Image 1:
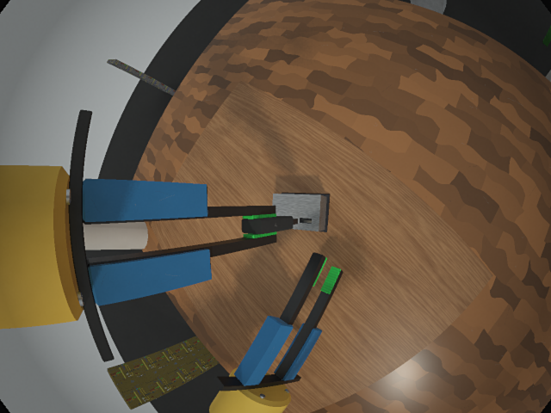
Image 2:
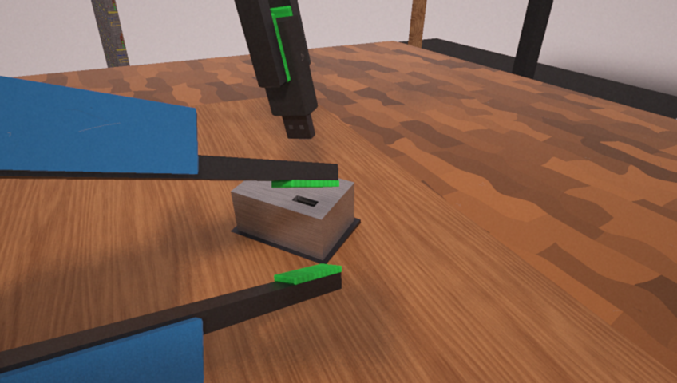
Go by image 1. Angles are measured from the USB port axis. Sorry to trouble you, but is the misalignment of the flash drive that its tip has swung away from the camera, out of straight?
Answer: No
